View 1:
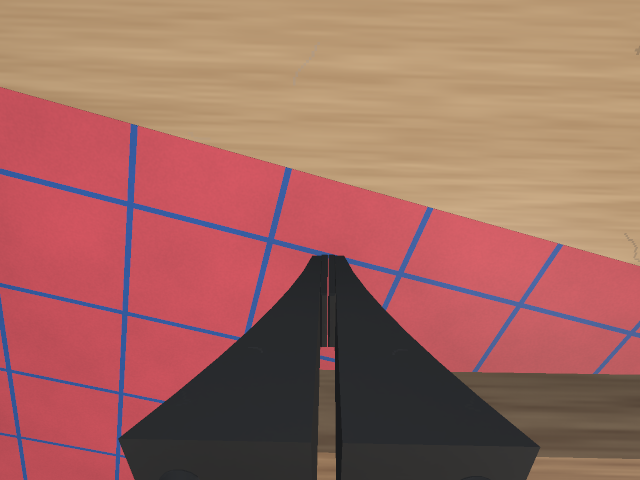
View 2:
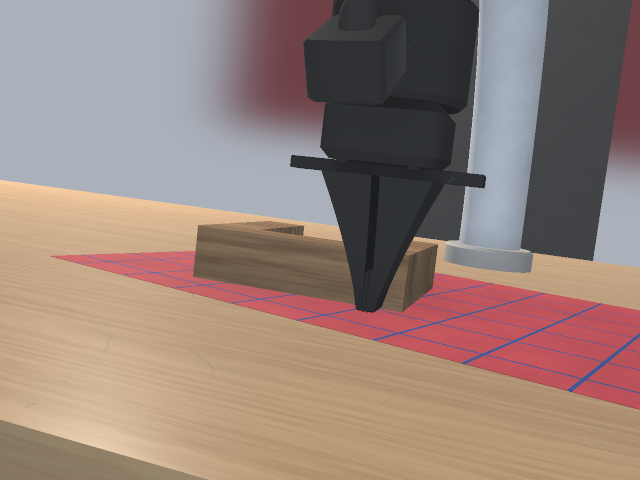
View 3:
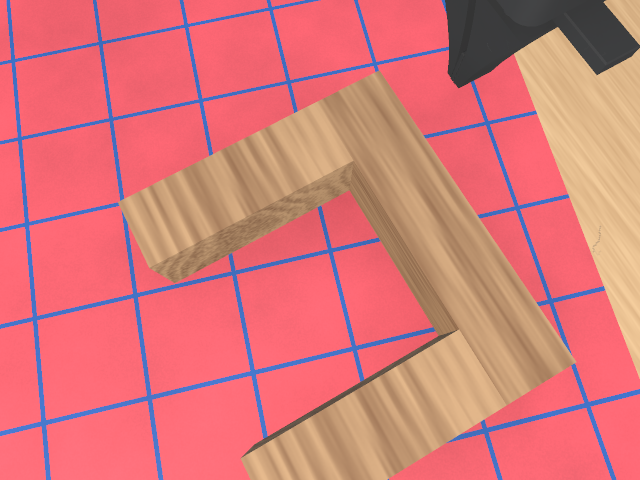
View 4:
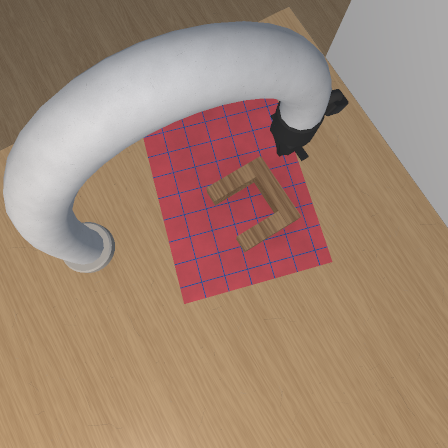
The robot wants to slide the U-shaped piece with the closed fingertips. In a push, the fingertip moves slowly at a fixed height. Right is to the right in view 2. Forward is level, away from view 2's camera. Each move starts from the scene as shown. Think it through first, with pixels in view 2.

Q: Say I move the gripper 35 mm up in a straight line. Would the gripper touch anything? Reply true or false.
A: Path of the gripper's tip: (368, 309) to (377, 240)
Height above the table: 7 mm to 42 mm
Nothing is in the way.
Answer: false

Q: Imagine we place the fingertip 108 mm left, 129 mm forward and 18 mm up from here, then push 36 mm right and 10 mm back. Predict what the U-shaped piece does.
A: Center of mass: (320, 260)
Path: (202, 230) to (254, 237)
The line of the push goes through the center of mass.
That leaves almost no lever to turn it.
Answer: It slides along with almost no turn.

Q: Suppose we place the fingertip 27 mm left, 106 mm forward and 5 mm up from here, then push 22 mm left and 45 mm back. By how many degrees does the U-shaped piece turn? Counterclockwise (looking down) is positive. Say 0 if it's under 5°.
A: Center of mass: (320, 260)
Path: (316, 266) to (278, 272)
Looking along the push, its line passes 1 mm right of the center of mass.
That leaves almost no lever to turn it.
Answer: 0

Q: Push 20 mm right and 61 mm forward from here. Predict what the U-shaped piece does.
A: Center of mass: (320, 260)
Path: (368, 309) to (394, 293)
Looking along the push, its line passes 57 mm right of the center of mass.
Pushing on the right turns it counterclockwise.
Answer: It slides, and turns counterclockwise by about 15° (seen from above).

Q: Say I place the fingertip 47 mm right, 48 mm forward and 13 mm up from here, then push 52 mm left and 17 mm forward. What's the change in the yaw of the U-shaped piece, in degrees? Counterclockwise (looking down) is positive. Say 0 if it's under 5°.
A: Center of mass: (320, 260)
Path: (446, 279) to (354, 265)
Looking along the push, its line passes 33 mm left of the center of mass.
Pushing on the left turns it clockwise.
Answer: -9

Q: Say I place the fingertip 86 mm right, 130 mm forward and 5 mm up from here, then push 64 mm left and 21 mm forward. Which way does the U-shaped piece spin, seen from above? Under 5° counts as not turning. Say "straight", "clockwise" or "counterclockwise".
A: Center of mass: (320, 260)
Path: (479, 279) to (385, 265)
Looking along the push, its line passes 57 mm right of the center of mass.
Pushing on the right turns it counterclockwise.
Answer: counterclockwise
